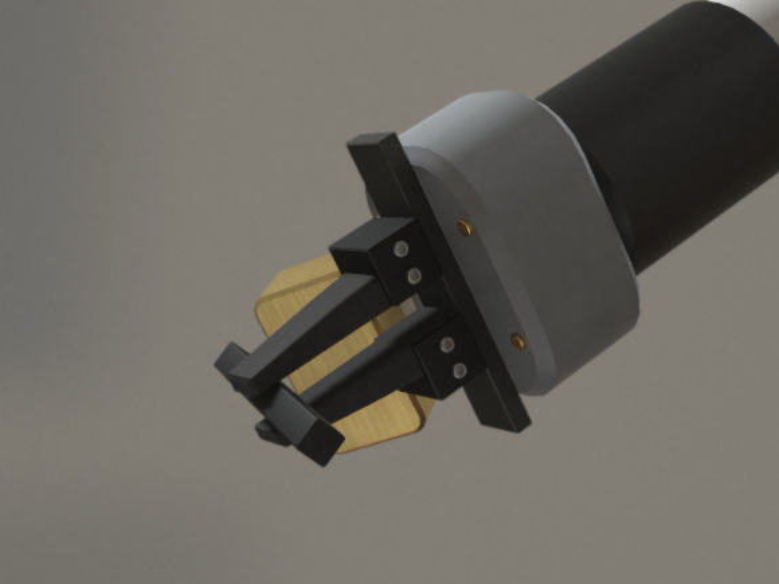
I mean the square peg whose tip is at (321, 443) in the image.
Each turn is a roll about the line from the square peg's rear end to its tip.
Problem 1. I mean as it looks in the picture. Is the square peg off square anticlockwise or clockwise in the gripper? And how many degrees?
Anticlockwise, 26°
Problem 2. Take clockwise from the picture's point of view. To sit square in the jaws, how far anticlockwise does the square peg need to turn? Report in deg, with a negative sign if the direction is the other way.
-26
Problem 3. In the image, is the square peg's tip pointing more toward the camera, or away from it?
Toward
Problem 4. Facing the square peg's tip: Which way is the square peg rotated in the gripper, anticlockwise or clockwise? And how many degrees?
Anticlockwise, 26°
